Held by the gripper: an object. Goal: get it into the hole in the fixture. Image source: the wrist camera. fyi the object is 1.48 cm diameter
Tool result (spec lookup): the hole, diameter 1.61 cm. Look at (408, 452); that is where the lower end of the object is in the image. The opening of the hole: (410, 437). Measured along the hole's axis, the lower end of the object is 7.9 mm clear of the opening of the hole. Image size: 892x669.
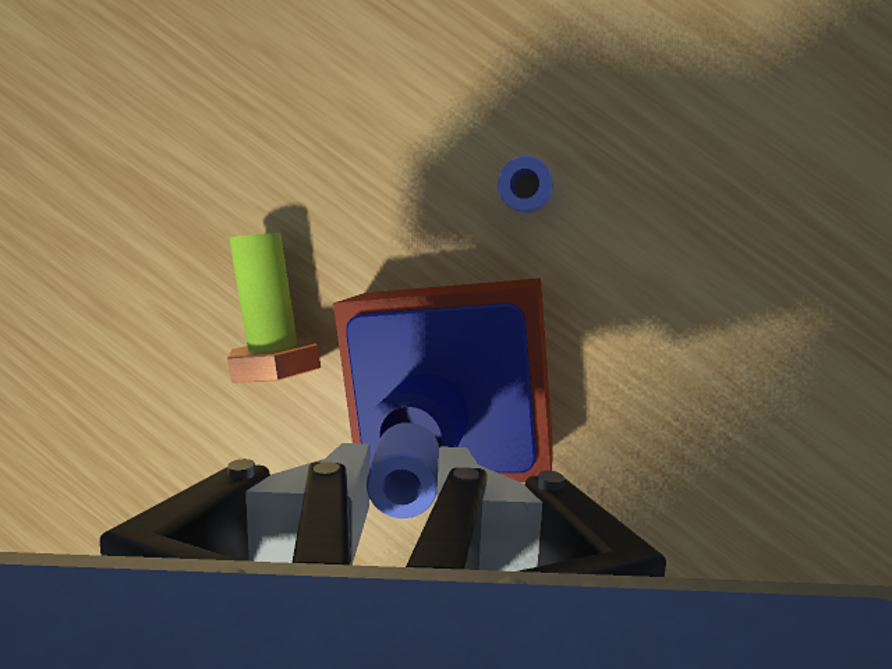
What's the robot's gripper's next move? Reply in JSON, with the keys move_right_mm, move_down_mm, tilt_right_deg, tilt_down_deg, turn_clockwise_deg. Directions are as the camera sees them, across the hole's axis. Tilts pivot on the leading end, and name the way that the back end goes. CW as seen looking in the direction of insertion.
{"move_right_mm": -1.7, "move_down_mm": -0.4, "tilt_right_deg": -11, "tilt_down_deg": -1, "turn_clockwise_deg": 0}
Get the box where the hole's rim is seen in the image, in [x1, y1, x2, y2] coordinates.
[379, 407, 441, 467]
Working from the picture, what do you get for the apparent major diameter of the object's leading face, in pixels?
62 px
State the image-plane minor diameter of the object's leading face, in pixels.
58 px
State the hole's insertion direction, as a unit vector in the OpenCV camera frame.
[0.20, -0.19, 0.96]
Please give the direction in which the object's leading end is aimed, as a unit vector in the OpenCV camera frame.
[0.01, -0.21, 0.98]
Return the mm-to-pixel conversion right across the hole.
3.9
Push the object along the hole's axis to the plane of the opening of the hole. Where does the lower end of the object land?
(416, 439)
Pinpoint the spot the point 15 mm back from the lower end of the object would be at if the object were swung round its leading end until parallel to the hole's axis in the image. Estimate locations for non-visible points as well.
(388, 480)
